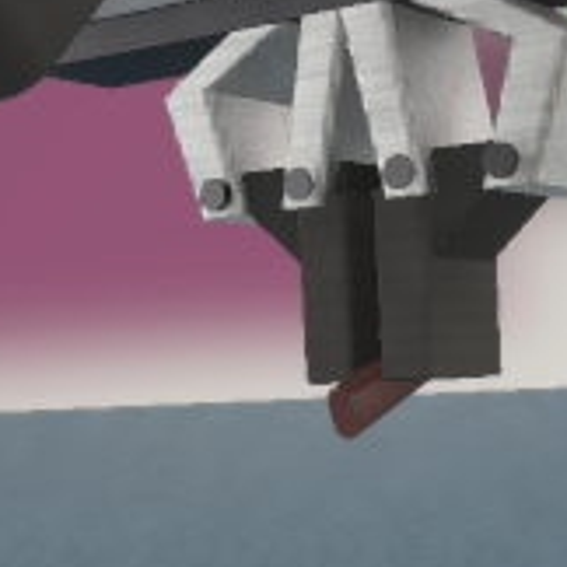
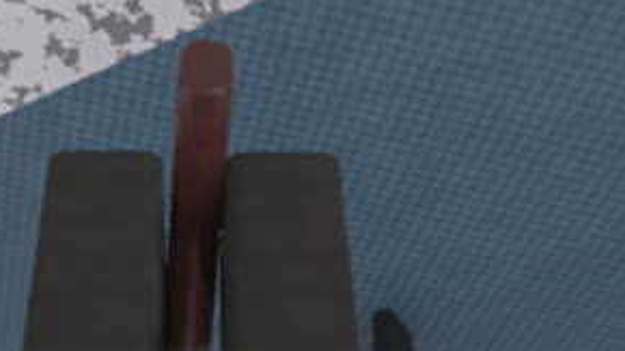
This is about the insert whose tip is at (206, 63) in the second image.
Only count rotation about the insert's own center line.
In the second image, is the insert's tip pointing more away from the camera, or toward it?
Toward
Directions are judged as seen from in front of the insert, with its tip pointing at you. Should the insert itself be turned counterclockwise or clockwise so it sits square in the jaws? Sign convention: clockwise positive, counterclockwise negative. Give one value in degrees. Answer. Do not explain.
-2
